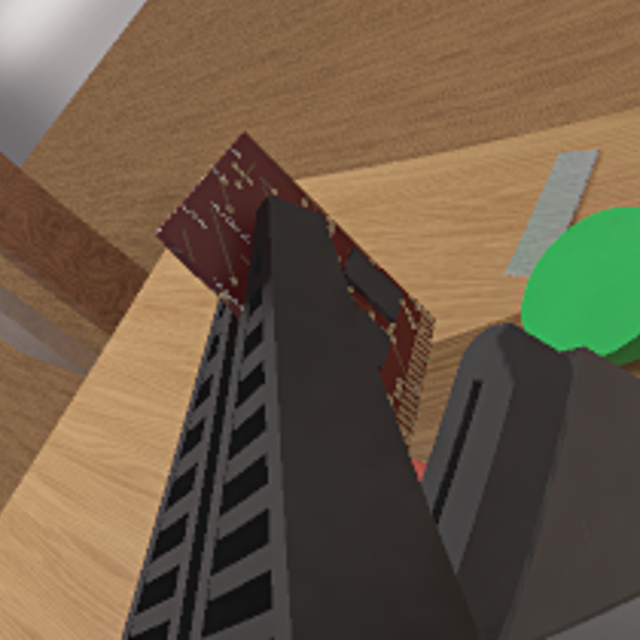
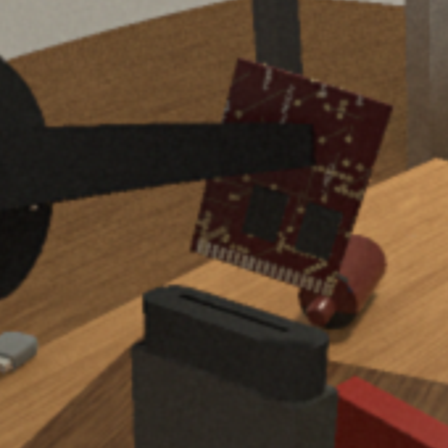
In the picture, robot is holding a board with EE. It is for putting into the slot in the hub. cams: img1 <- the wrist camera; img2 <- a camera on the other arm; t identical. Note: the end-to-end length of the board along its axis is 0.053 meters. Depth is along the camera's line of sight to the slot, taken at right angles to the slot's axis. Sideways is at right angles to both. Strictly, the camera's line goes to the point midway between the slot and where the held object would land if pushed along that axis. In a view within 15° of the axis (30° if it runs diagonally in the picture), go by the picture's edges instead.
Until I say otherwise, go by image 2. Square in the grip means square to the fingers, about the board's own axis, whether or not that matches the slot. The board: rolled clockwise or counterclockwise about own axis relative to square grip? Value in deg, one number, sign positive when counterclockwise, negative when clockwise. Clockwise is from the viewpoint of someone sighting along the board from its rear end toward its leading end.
7
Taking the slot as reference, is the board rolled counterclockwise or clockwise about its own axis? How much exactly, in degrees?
Counterclockwise, 27°
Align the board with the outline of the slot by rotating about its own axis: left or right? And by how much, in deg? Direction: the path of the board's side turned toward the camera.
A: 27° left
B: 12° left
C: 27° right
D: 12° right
A
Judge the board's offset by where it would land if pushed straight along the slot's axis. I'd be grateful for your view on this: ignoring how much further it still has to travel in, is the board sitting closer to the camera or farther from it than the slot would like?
closer
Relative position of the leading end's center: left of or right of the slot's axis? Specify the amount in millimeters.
Right, 7.3 mm
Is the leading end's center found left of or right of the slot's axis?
Right
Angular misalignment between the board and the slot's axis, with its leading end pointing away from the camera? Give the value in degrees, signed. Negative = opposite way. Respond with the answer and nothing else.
7
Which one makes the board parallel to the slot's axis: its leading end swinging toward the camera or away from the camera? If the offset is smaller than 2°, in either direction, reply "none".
Toward
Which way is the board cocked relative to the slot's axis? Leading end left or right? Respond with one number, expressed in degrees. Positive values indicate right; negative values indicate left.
-12
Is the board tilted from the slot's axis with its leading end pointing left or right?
Left
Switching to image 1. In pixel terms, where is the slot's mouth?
(449, 474)
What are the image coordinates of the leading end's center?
(420, 383)
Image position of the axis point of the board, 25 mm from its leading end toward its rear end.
(321, 292)
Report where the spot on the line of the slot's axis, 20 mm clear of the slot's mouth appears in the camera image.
(365, 434)
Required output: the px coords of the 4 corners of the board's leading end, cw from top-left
(430, 323), (436, 319), (408, 455), (400, 459)
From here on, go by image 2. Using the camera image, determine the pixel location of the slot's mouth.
(231, 311)
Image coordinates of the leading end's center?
(259, 273)
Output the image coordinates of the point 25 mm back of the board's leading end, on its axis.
(285, 185)
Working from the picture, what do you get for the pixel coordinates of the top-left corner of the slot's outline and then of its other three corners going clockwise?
(176, 295), (182, 293), (290, 329), (284, 332)
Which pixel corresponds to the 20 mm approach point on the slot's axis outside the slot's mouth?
(232, 242)
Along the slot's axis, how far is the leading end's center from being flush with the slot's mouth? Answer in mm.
14.8 mm
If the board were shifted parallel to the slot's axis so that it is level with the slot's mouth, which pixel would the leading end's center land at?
(257, 326)
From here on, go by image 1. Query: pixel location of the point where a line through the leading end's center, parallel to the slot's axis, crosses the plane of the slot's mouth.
(479, 414)
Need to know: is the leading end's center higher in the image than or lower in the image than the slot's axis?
Higher
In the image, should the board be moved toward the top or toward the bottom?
Bottom
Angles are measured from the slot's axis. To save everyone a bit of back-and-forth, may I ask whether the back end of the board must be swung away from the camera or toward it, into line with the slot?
Toward
